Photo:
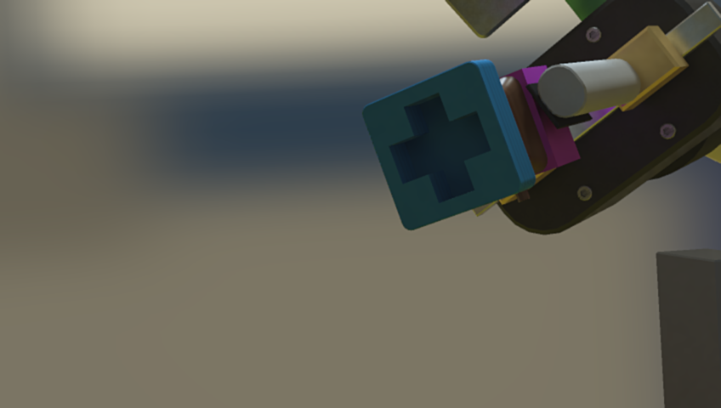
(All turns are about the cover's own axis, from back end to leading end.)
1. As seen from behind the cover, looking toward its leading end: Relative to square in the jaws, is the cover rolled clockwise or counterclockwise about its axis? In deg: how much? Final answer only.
Counterclockwise, 17 degrees

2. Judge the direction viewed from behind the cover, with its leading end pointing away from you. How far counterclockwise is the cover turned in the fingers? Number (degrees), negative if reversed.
17
